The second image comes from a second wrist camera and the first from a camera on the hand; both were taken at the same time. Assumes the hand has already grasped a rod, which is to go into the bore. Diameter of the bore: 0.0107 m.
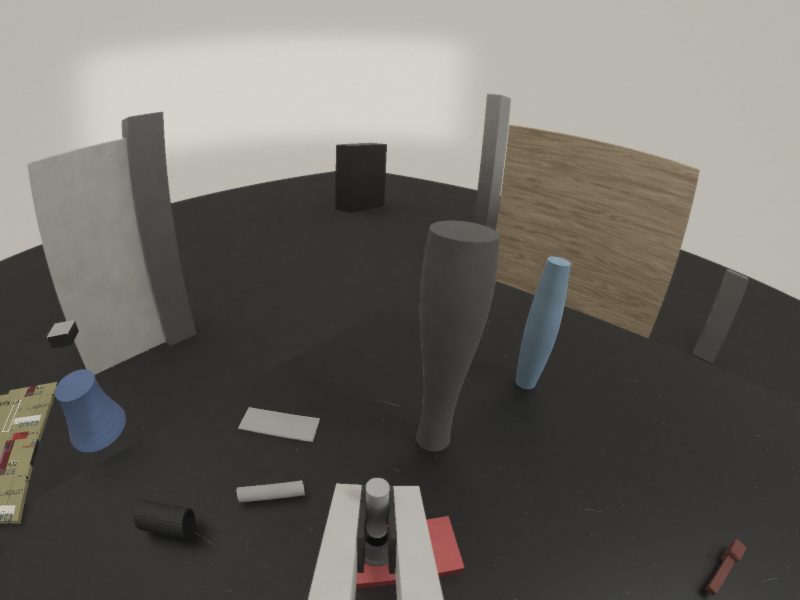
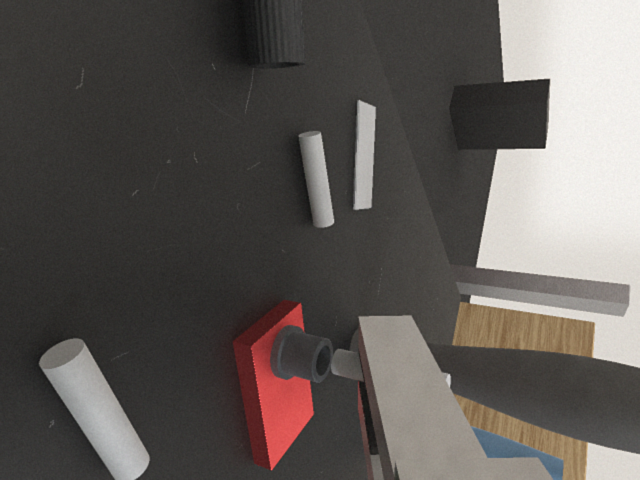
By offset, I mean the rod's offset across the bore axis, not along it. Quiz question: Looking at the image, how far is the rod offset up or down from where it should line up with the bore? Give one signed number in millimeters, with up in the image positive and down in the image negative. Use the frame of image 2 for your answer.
+0.8 mm

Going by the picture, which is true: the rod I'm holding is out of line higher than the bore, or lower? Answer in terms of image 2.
higher

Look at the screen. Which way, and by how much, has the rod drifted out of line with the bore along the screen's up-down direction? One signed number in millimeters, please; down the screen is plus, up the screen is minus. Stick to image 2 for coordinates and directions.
-0.8 mm

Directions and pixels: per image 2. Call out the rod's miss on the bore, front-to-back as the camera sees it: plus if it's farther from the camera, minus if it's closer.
+1.5 mm

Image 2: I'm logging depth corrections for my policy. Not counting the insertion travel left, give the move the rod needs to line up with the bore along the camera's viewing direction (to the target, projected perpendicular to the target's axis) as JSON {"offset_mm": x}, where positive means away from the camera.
{"offset_mm": -1.5}
